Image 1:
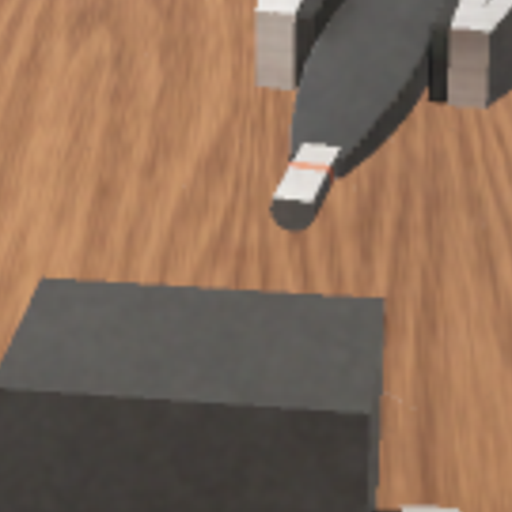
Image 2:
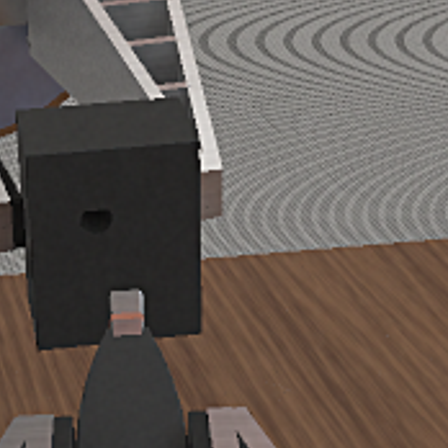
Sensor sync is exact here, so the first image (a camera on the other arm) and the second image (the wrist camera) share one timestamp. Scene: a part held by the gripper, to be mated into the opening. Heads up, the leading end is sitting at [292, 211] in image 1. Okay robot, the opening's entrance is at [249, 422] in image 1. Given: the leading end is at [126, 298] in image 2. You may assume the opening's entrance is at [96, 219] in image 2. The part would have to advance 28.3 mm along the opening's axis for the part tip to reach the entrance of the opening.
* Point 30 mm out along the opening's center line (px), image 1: [292, 243]
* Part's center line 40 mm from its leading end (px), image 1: [387, 35]
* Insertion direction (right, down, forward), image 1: [-0.14, 0.39, -0.91]
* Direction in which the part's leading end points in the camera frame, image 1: [-0.27, 0.42, -0.87]
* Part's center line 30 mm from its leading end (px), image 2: [131, 440]
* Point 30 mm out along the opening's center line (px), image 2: [130, 333]
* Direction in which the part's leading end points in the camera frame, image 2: [-0.03, -0.38, 0.93]
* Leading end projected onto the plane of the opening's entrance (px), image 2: [94, 194]
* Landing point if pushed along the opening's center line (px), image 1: [251, 375]
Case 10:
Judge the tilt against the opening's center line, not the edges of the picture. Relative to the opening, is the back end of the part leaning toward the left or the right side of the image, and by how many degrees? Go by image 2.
Toward the left side, 6.7 degrees
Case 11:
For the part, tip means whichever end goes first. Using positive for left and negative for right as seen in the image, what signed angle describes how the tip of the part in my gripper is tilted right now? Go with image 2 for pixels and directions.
-6.7°
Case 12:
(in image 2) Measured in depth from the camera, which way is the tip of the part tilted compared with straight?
Away from the camera
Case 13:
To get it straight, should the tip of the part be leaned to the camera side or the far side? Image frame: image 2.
Lean it 3.9° to the camera side.
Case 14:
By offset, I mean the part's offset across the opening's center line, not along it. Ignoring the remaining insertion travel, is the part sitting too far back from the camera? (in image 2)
No.
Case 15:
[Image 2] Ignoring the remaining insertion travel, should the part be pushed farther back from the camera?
Yes.
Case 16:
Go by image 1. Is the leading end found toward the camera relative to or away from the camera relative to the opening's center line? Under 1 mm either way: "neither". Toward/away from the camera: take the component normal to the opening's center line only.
Toward
